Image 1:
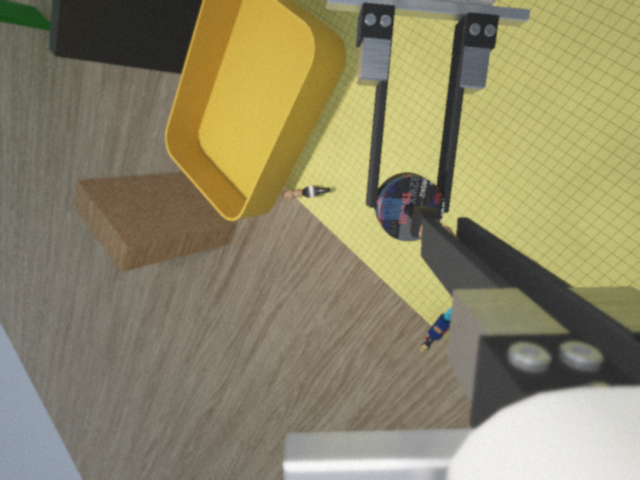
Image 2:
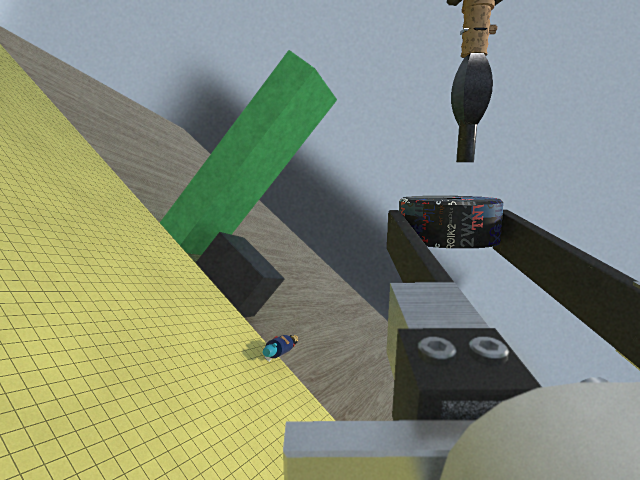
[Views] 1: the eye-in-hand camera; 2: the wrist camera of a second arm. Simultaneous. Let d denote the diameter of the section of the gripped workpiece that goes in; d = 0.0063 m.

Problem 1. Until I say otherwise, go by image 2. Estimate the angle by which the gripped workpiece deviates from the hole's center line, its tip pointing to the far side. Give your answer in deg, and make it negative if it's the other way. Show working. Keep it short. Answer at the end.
Tip at (465, 162)
50 mm back along its center line: (477, 14)
If it were straight, that would be at (473, 16)
The difference has a component of 1.0 px to the near side
At about 1.04 px/mm, that's 1.0 / 1.04 = 1.0 mm
Its rear end leans asin(1.0 / 50) = 1° that way, so its tip points to the far side
=> 1

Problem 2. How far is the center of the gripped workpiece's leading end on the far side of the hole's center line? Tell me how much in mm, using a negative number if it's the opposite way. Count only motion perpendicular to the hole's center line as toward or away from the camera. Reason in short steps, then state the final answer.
Image 2: tip at (465, 162), hole at (452, 198)
Image 1: tip at (411, 210), hole at (409, 209)
Let g be the gap along the axis, d the offset away from image 2's camera, and s the offset to the right in image 2
s ≈ 3.6 mm
In image 2 it looks 13.2 mm out along the axis: 1.0 g + 0.06 d = 13.2
In image 1 it looks 0.2 mm across the axis (right is positive): -0.93 d - 0.36 s = 0.2
Solving: g = 13.3 mm, d = -1.6 mm
=> -1.6

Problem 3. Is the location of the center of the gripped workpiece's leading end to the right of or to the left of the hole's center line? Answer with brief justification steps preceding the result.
Tip at (465, 162), hole at (452, 198)
Gap along the axis ≈ 13.4 mm
Pushed straight in, it lands at (463, 198)
Its miss has a component of 10.1 px right
Scale that way ≈ 2.79 px/mm
Offset = 10.1 / 2.79 = 3.6 mm
=> Right

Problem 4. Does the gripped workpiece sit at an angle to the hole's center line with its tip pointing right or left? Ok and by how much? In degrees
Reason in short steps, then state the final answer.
Tip at (465, 162)
50 mm back along its center line: (477, 14)
If it were straight, that would be at (473, 16)
The difference has a component of 4.0 px right
At about 3.11 px/mm, that's 4.0 / 3.11 = 1.3 mm
Its rear end leans asin(1.3 / 50) = 1° that way, so its tip points left
=> 1° left

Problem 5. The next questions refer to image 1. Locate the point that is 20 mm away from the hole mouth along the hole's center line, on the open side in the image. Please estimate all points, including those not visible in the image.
(419, 218)

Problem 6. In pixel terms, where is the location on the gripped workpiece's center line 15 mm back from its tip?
(418, 217)

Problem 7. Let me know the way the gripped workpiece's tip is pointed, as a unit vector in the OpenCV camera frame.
[-0.01, -0.29, 0.96]

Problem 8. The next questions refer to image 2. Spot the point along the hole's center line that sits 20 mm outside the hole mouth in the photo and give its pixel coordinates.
(455, 144)

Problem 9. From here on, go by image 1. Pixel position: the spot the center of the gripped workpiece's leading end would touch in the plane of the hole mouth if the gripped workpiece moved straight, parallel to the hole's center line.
(405, 204)

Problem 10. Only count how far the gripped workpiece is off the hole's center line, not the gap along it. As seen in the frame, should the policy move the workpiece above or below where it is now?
Below

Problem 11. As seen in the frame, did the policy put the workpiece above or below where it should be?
Above
